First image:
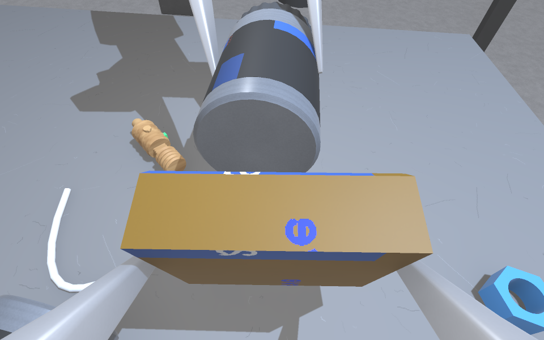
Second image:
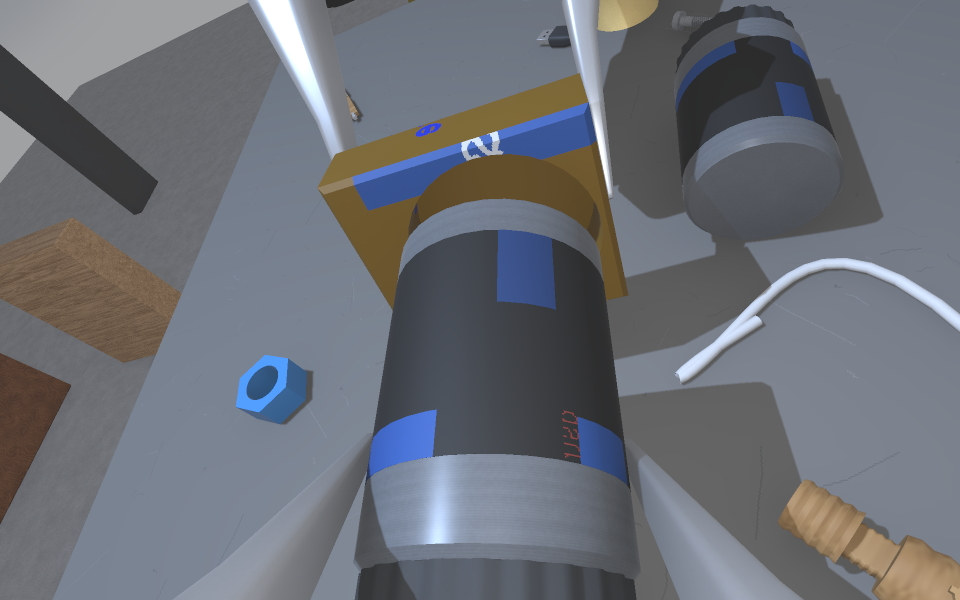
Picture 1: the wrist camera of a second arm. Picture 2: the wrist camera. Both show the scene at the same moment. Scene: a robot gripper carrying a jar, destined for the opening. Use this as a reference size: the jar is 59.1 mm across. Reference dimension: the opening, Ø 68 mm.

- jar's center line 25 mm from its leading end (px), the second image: [499, 337]
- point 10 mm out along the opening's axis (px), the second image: [504, 261]
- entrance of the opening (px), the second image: [504, 244]

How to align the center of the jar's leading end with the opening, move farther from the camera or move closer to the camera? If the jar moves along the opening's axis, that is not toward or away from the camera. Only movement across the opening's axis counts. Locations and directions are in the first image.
farther

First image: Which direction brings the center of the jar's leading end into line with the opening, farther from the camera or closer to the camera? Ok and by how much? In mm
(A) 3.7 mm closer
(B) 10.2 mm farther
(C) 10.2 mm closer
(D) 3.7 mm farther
B
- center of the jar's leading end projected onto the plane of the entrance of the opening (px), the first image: [253, 201]
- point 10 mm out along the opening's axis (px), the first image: [259, 190]
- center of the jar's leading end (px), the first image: [256, 149]

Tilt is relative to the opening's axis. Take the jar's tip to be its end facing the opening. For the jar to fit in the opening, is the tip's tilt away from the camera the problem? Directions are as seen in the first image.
No

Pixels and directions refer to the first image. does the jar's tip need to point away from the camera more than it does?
yes
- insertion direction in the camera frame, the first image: [-0.02, 0.88, -0.47]

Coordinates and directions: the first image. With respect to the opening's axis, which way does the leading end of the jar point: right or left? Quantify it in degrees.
5 degrees left

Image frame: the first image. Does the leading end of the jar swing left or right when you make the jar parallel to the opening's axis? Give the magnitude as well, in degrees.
5 degrees right
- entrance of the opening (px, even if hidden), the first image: [259, 210]
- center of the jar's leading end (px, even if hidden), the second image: [500, 266]

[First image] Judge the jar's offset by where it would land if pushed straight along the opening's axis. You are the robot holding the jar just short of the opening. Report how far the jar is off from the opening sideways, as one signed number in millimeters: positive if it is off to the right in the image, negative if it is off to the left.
-2.6 mm

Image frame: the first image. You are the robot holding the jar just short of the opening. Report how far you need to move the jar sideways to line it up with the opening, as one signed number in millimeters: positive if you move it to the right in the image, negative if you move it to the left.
+2.6 mm
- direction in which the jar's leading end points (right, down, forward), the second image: [0.03, -0.82, 0.58]
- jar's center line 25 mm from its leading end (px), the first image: [262, 114]
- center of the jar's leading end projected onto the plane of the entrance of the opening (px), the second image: [500, 219]
